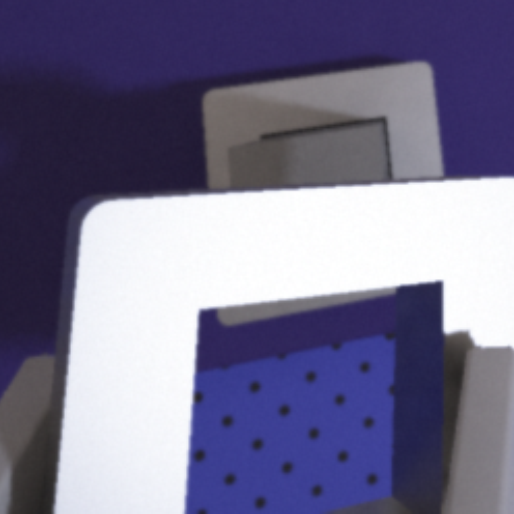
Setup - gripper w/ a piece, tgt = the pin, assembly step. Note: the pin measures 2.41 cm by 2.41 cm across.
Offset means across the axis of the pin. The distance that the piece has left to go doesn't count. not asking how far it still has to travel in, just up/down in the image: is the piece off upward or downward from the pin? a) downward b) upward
a

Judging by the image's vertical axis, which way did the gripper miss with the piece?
Down

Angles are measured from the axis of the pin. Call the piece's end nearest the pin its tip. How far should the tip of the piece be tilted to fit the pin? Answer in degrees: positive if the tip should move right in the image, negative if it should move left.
+21°

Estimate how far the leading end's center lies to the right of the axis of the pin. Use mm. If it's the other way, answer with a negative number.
2.1

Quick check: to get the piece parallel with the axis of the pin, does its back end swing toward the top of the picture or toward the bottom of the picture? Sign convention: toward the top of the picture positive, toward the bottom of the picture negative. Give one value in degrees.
-2

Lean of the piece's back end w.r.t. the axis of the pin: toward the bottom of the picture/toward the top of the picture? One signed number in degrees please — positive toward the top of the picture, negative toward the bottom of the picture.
2

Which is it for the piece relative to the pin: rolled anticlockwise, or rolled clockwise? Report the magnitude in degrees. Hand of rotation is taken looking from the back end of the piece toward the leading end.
clockwise, 8°

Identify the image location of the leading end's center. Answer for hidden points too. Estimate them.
(285, 397)

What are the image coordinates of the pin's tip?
(310, 210)

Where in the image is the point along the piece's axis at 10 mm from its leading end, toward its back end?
(311, 417)

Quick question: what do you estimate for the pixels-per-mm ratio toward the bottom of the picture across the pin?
6.3

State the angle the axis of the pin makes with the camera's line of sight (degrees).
7°

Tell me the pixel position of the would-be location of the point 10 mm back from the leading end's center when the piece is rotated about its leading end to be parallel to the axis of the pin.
(274, 425)

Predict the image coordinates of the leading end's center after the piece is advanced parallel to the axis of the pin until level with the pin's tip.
(318, 312)

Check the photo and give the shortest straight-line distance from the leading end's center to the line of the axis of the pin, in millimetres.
16.1 mm
